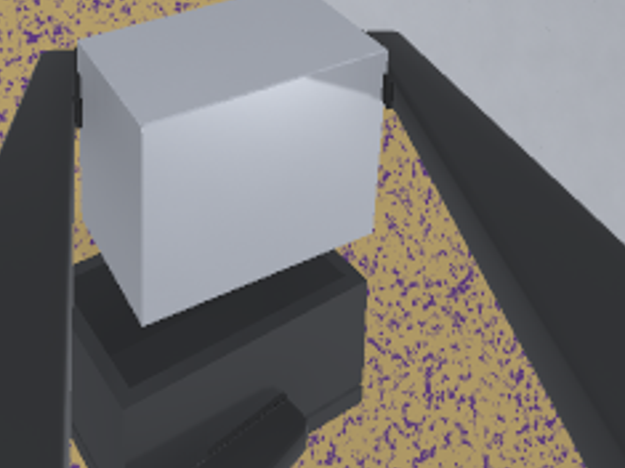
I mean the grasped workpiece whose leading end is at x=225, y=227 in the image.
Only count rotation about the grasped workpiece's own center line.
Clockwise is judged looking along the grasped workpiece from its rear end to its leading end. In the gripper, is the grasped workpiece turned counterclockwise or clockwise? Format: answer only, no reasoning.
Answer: Counterclockwise

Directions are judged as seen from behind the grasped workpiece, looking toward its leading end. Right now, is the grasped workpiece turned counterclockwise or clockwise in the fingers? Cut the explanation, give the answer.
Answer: Counterclockwise

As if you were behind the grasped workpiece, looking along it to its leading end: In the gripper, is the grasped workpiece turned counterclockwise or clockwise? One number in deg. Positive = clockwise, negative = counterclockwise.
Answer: -22

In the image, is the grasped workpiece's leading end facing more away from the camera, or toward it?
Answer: Away
